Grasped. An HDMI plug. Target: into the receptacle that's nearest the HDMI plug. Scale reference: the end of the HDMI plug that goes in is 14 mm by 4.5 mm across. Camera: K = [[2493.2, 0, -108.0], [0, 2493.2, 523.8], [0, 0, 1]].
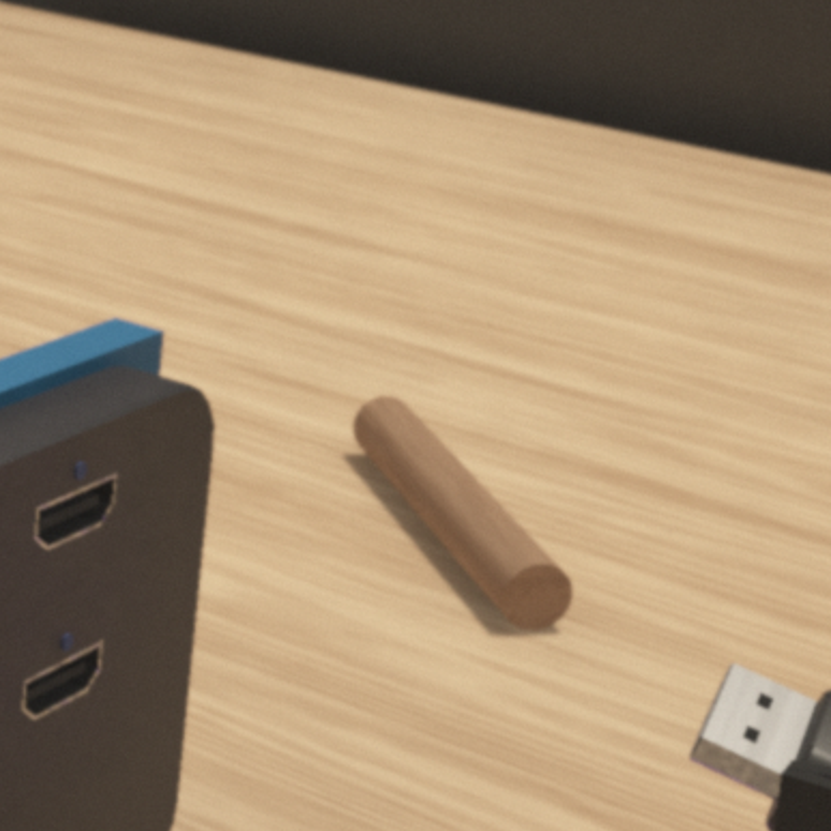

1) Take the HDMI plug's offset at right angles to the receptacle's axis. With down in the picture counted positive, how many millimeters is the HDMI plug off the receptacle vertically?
-1 mm
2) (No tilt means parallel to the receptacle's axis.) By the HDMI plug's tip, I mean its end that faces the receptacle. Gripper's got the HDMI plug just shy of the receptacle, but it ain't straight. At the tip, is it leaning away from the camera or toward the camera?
Toward
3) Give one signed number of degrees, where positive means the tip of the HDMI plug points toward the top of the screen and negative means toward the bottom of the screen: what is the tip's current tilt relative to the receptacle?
6.8
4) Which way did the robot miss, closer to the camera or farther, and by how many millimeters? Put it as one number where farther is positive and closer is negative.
+6 mm
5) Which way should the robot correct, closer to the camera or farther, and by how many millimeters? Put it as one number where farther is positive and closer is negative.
-6 mm
